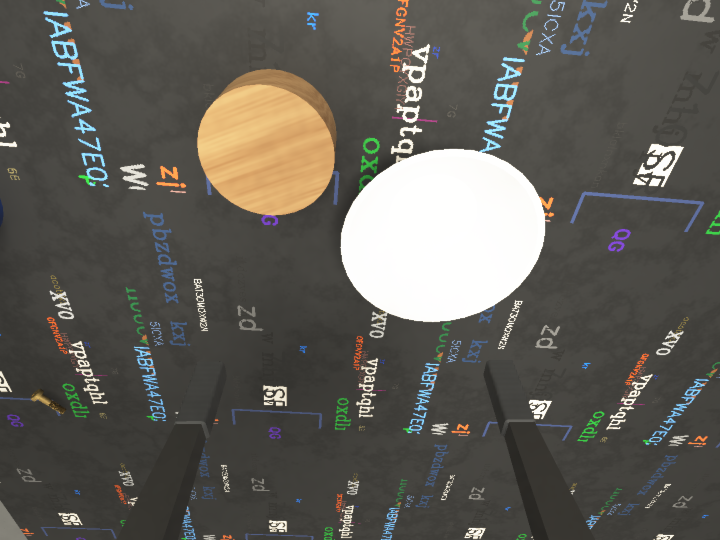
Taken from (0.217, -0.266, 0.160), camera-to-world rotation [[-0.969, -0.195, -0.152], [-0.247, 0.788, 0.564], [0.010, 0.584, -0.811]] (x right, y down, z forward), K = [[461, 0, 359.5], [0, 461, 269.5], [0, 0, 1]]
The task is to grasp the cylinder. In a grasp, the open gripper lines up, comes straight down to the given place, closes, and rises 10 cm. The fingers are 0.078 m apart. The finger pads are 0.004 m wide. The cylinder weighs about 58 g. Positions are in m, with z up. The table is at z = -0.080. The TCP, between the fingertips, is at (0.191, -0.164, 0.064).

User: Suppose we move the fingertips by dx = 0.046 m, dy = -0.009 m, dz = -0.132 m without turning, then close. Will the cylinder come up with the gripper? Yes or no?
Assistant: Yes

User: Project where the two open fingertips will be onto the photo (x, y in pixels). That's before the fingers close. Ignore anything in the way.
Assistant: (194, 144) and (348, 144)

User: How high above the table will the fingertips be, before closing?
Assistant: 0.013 m

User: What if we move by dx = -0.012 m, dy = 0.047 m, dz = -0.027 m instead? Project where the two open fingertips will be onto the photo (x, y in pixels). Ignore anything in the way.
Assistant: (260, 399) and (449, 398)

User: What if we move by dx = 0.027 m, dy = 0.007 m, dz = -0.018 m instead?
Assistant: (155, 329) and (389, 328)

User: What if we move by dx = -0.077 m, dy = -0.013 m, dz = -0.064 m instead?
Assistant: (446, 264) and (629, 263)
